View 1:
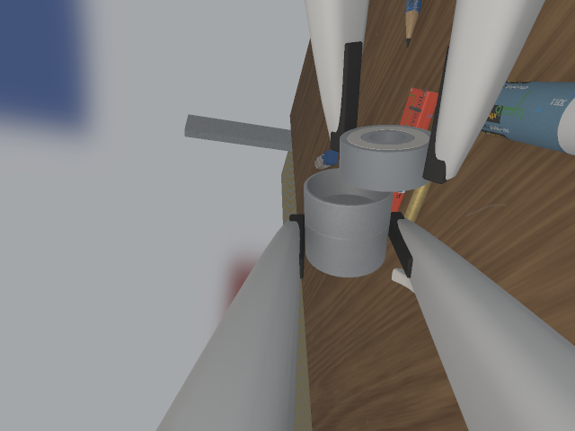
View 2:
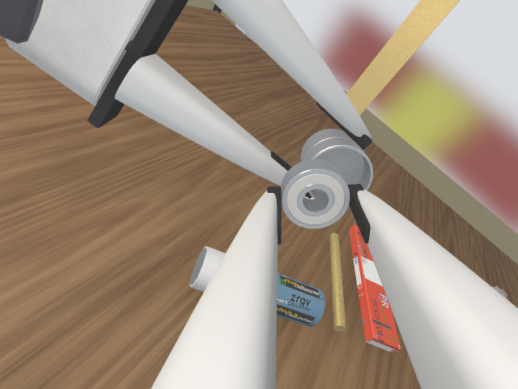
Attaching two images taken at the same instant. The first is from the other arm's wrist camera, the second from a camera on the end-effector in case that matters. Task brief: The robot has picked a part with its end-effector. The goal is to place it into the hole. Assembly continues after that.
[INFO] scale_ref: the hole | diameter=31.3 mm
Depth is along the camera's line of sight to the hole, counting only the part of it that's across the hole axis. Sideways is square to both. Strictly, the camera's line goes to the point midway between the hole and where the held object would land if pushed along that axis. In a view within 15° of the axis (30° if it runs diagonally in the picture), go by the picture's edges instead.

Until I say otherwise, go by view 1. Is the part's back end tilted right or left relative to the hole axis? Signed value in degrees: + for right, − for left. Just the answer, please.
-1
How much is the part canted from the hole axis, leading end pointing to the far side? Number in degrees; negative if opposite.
-1
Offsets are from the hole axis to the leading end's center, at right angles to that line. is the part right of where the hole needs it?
yes
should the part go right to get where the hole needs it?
no
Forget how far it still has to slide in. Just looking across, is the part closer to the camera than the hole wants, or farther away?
closer
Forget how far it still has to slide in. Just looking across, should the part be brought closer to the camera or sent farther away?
farther away
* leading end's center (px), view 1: (384, 172)
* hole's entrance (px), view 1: (347, 184)
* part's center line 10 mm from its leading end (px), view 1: (386, 143)
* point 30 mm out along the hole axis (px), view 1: (351, 103)
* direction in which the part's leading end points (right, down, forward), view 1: [0.07, 0.86, 0.50]
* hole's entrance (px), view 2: (338, 177)
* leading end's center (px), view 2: (312, 188)
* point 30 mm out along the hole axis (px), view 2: (352, 206)
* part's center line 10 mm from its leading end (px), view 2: (315, 198)
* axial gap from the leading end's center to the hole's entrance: 8.6 mm
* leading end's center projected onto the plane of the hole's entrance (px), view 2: (310, 181)
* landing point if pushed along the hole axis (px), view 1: (381, 194)
